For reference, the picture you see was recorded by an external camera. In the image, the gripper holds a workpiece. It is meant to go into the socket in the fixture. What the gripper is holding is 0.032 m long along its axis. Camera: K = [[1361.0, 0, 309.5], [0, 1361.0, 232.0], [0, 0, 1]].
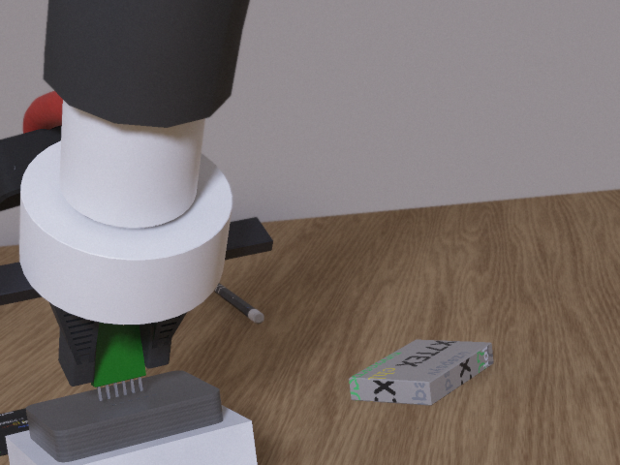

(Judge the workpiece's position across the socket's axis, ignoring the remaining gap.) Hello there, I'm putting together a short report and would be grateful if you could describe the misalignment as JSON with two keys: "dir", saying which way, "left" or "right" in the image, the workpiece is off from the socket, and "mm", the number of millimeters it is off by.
{"dir": "left", "mm": 5.0}
